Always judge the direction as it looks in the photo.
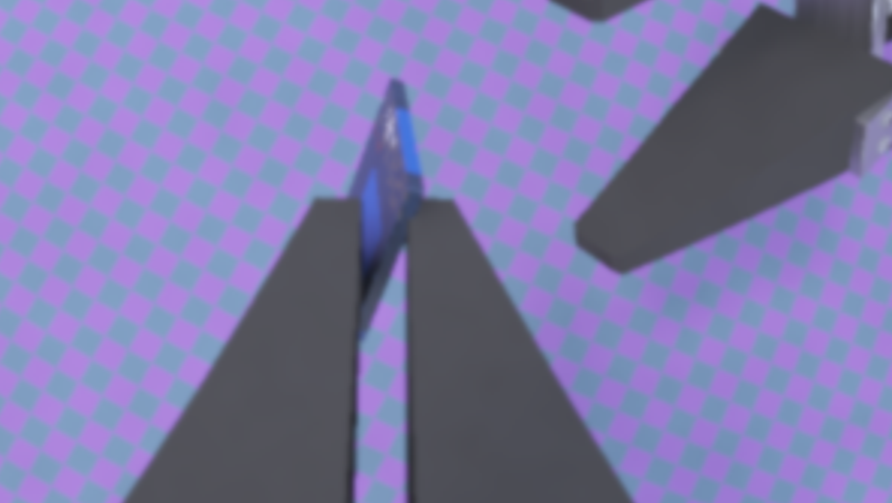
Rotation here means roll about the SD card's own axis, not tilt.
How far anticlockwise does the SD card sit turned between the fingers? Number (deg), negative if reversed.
-18
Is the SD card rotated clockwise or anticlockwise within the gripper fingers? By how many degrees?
Clockwise, 18 degrees
